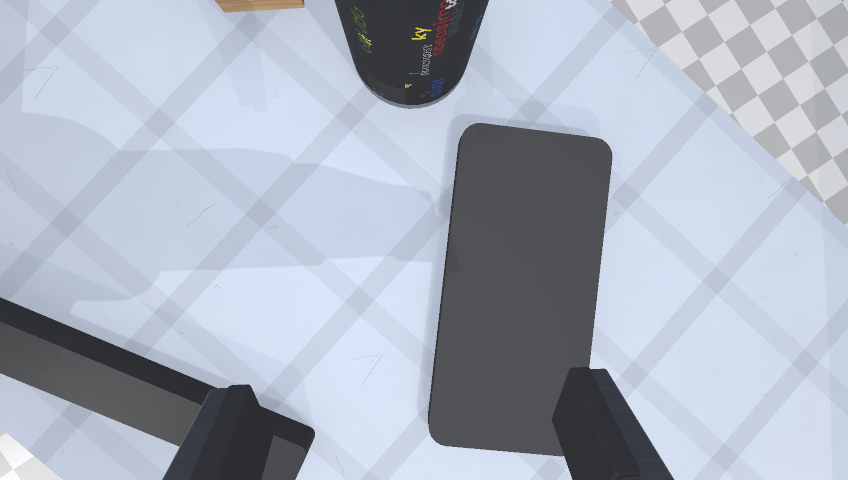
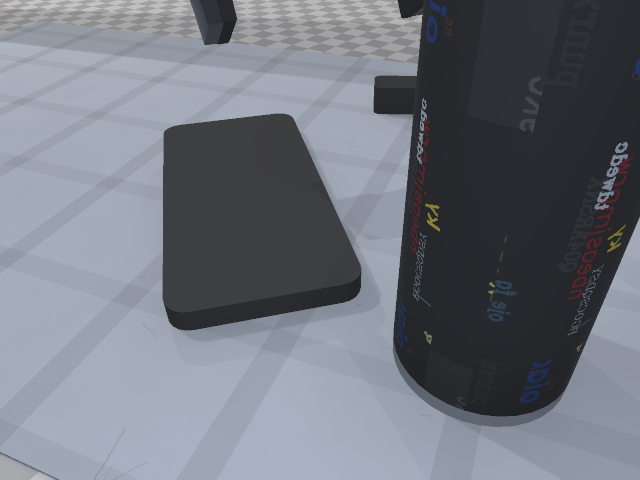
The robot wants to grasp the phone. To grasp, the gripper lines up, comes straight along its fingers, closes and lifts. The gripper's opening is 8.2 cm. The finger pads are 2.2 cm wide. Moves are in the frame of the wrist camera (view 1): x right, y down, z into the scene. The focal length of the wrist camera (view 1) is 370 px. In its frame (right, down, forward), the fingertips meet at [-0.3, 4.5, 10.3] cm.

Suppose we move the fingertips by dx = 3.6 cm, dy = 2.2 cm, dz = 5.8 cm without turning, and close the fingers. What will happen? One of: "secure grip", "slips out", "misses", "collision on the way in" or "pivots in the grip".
secure grip

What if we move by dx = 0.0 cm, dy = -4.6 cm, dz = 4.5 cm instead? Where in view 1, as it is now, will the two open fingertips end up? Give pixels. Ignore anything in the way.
[313, 242] and [518, 234]

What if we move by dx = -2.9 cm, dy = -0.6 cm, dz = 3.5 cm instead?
[225, 350] and [448, 339]

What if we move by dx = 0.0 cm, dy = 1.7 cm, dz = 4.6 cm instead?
[313, 399] and [518, 388]
